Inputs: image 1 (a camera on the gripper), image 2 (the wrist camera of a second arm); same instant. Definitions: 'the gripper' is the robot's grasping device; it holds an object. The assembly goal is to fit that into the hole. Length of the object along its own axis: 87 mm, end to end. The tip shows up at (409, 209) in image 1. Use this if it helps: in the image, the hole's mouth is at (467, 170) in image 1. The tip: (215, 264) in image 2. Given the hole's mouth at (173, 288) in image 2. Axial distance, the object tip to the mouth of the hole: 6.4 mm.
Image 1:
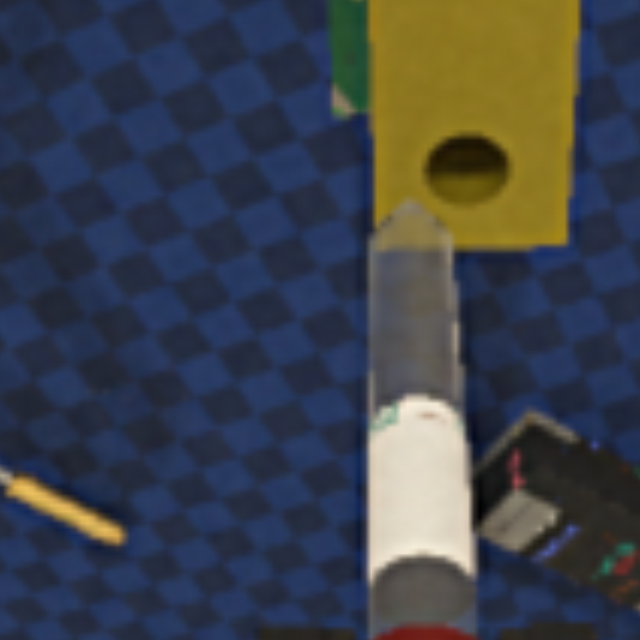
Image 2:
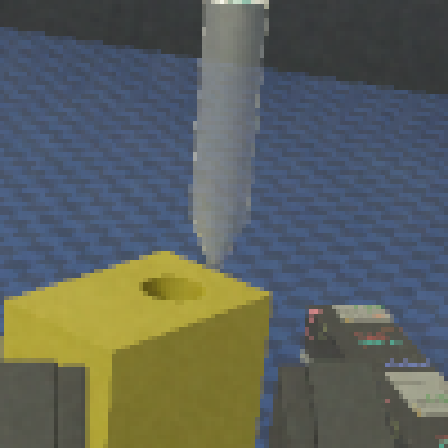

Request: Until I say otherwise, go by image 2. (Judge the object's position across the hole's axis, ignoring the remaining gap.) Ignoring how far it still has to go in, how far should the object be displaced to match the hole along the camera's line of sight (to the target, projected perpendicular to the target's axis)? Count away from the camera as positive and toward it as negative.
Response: +3.7 mm
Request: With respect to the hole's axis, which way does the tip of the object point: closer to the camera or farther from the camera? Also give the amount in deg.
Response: farther, 2 degrees
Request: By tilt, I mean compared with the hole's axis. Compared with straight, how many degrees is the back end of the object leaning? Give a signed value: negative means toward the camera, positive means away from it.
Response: -2°
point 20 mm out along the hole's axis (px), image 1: (478, 264)
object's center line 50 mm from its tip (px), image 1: (418, 483)
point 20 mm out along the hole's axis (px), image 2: (183, 172)
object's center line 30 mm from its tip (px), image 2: (229, 82)
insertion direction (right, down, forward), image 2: [-0.06, 0.93, 0.37]
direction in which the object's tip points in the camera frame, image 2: [-0.04, 0.91, 0.41]
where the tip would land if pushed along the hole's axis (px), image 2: (211, 300)
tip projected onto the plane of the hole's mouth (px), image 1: (407, 180)
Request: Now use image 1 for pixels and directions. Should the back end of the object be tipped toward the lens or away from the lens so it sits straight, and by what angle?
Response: Away from the lens, 3°
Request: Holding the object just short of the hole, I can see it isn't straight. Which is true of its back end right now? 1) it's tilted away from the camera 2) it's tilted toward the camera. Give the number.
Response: 2
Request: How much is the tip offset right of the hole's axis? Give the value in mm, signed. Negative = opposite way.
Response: -7.4
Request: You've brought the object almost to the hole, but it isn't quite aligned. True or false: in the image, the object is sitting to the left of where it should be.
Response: True
